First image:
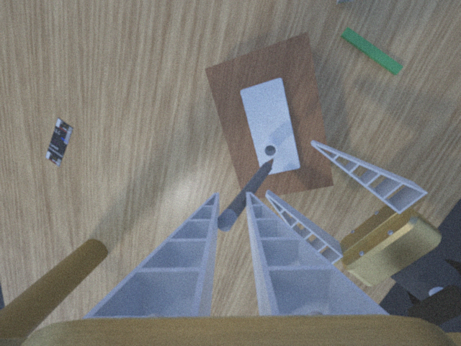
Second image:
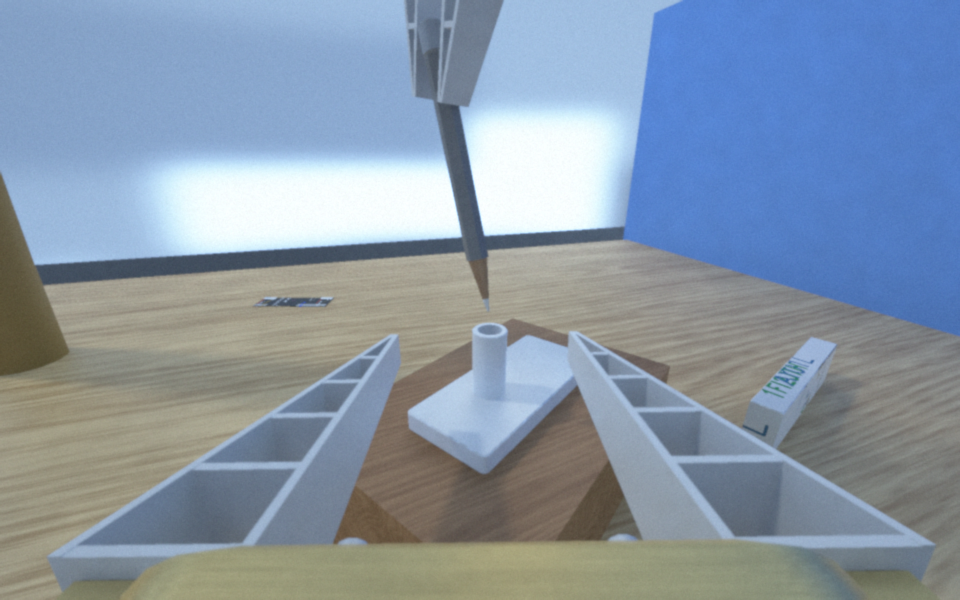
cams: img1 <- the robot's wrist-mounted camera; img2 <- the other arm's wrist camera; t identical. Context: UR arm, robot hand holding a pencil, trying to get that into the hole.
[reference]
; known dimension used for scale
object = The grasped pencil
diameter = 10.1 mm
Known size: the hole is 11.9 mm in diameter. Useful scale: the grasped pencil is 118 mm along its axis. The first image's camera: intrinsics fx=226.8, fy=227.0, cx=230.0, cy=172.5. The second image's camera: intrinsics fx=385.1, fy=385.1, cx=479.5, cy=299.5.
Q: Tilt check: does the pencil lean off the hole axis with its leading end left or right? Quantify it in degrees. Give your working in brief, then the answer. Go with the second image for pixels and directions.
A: Leading end at (488,311)
50 mm back along its center line: (465,199)
If it were straight, that would be at (489,197)
The difference has a component of 24.7 px left
At about 2.4 px/mm, that's 24.7 / 2.4 = 10.3 mm
Its tail end leans asin(10.3 / 50) = 12° that way, so its leading end points right
Answer: 12° right
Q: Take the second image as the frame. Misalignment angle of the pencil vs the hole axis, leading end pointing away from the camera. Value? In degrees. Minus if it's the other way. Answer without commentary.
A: -8
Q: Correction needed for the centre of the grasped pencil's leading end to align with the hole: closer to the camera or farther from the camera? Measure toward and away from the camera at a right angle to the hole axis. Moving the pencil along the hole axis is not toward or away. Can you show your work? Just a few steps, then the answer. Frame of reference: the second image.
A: The second image: leading end at (488,311), hole at (489,329)
The first image: leading end at (273,157), hole at (270,150)
Let g be the gap along the axis, d the offset away from the second image's camera, and s the offset to the right in the second image
s ≈ -0.9 mm
In the second image it looks 8.3 mm out along the axis: 0.91 g + 0.42 d = 8.3
In the first image it looks 4.6 mm across the axis (right is positive): -0.83 d + 0.56 s = 4.6
Solving: g = 12.0 mm, d = -6.1 mm
Answer: Farther
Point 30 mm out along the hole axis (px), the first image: (269,158)
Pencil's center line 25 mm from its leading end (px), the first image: (266,167)
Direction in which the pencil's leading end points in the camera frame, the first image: [0.42, -0.39, 0.82]
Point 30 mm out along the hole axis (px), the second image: (490,269)
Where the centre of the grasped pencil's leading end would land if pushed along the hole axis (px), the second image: (487,335)
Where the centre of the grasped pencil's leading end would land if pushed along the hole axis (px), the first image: (274,154)
